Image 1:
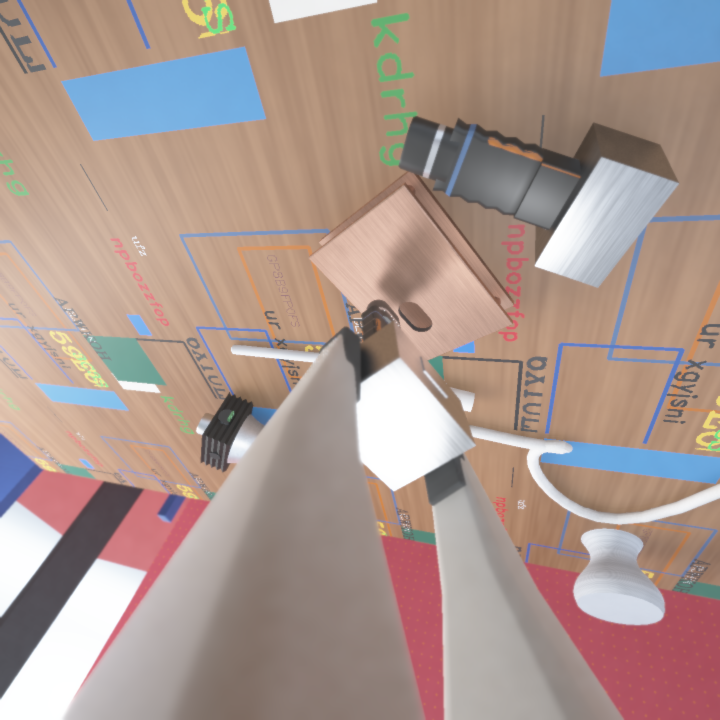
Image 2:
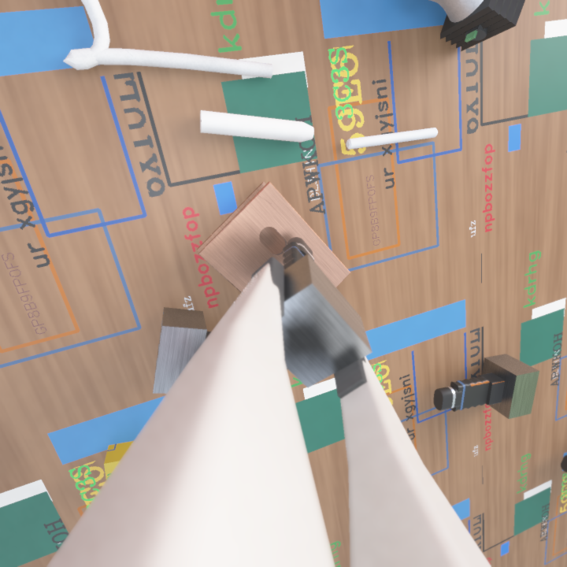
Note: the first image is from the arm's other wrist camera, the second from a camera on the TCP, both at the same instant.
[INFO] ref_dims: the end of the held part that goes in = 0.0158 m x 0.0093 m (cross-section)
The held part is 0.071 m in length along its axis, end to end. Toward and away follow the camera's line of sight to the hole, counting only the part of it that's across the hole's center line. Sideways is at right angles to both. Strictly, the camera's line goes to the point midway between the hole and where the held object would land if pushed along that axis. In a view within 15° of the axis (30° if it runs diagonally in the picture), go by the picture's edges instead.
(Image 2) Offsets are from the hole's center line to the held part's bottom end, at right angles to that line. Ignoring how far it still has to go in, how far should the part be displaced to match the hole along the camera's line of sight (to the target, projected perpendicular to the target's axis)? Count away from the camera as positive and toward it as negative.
-12.4 mm

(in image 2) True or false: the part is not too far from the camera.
False

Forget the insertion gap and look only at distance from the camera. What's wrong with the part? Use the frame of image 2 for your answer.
Too far from the camera.

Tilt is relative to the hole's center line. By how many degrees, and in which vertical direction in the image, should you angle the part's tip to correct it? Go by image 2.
21° down

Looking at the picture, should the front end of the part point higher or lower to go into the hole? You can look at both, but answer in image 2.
lower

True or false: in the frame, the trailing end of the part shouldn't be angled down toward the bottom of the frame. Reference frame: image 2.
True

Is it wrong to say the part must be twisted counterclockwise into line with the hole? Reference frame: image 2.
No

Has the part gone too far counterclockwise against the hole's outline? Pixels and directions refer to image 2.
No

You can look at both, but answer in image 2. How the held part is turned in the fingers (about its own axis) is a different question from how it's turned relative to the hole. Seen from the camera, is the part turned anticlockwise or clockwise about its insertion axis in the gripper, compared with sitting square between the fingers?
Clockwise

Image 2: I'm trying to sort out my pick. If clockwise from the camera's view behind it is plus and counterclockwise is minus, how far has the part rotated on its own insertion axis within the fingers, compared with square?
6°

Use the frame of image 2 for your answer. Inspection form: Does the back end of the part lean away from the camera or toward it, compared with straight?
The back end leans 7° toward the camera.
